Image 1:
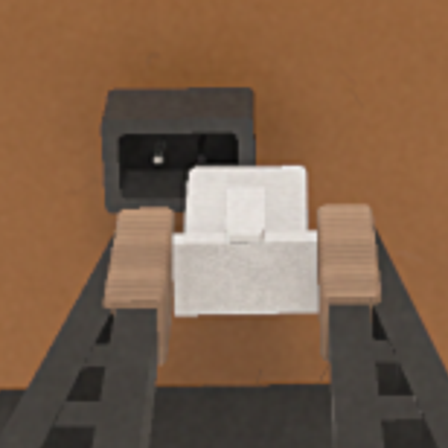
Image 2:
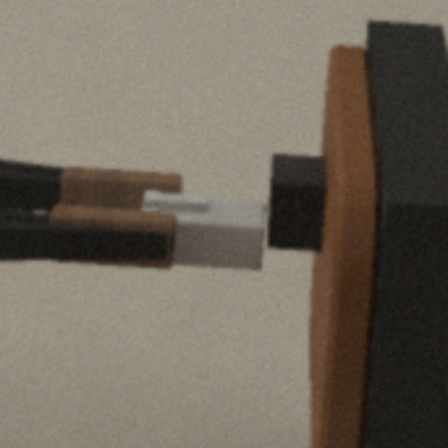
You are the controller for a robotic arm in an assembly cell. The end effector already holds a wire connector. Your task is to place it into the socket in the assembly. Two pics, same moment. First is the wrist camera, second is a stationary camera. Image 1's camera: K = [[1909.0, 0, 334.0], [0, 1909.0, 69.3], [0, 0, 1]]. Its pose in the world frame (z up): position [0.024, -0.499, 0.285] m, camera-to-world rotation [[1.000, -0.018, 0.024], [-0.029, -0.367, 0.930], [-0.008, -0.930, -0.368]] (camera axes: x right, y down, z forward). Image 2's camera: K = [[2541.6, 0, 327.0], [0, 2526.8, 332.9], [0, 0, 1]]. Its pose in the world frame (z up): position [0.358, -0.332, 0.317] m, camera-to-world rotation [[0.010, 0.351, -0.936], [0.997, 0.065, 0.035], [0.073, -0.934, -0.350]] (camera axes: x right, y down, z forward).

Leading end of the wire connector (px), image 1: [248, 196]
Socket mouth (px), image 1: [178, 166]
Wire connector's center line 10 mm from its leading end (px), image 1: [246, 243]
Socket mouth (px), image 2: [269, 200]
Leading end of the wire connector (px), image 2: [263, 236]
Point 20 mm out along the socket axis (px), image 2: [128, 191]
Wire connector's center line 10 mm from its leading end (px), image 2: [192, 231]
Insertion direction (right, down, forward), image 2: [1.00, 0.06, 0.03]
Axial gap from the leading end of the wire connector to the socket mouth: 0.0005 m
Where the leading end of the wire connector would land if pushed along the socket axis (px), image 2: [267, 236]
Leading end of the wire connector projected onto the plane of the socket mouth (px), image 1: [248, 194]
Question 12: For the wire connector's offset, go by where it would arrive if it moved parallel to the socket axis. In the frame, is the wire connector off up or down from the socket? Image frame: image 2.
down
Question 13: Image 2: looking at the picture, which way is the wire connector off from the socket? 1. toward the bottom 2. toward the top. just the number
1
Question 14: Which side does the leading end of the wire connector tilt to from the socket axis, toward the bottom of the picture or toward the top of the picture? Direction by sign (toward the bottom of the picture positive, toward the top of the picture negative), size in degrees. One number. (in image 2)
0.0
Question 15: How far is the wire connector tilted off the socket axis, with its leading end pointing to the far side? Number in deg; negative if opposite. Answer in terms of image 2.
0.0
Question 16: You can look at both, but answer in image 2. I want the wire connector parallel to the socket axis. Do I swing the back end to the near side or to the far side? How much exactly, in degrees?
0.0 degrees
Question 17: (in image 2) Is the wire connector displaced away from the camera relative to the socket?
No
